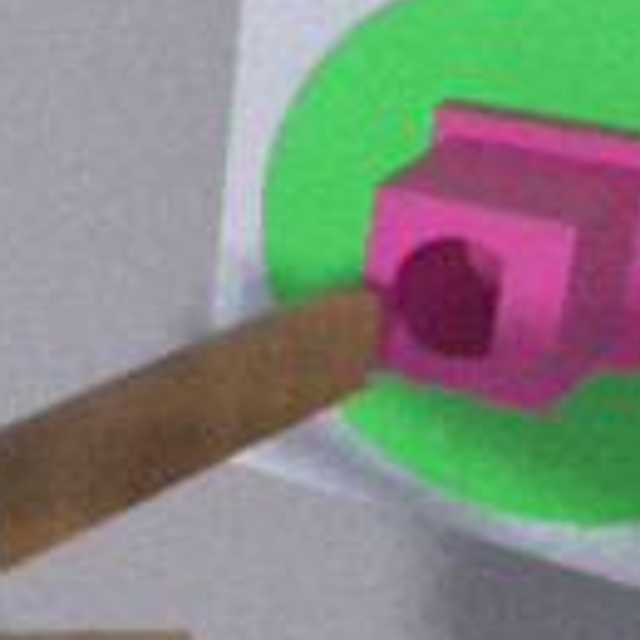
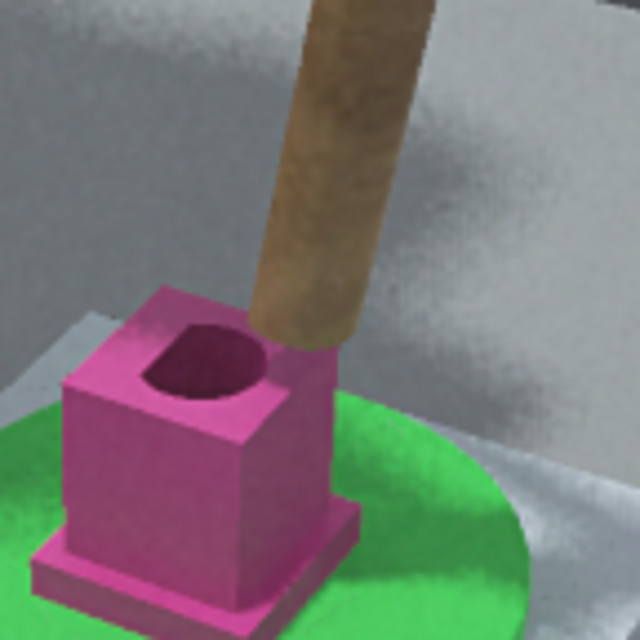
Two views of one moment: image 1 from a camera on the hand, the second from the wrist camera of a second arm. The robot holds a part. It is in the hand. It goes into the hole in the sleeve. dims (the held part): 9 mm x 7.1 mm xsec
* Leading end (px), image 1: (346, 335)
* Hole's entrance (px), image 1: (456, 298)
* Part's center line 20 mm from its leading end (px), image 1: (192, 408)
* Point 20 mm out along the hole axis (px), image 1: (348, 384)
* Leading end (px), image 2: (299, 313)
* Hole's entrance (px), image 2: (201, 361)
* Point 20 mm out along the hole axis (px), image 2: (206, 129)
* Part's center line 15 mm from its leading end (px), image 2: (336, 147)
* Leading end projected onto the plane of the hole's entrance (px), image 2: (297, 363)
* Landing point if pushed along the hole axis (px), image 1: (370, 317)
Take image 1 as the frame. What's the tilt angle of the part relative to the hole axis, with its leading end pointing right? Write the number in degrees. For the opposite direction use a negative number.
+9
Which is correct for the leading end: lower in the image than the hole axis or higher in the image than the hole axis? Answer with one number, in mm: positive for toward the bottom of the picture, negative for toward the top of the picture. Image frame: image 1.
+3.7
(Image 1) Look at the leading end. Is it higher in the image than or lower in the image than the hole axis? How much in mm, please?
3.7 mm lower
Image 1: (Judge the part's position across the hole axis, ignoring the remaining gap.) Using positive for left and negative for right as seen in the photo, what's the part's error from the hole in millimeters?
+6.3 mm
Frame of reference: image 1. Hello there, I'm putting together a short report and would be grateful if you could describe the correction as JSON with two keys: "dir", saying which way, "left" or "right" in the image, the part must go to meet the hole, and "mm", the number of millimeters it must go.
{"dir": "right", "mm": 6.3}
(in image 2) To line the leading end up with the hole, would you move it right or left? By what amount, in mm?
7.3 mm left
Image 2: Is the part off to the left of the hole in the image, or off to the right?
It's off to the right.
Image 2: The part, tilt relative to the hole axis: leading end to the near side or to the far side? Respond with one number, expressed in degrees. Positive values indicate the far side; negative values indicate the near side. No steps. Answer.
+4
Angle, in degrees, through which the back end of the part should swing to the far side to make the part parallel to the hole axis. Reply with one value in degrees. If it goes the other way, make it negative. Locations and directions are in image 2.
+4
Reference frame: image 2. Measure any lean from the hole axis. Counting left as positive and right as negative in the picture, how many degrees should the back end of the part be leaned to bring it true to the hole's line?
8°
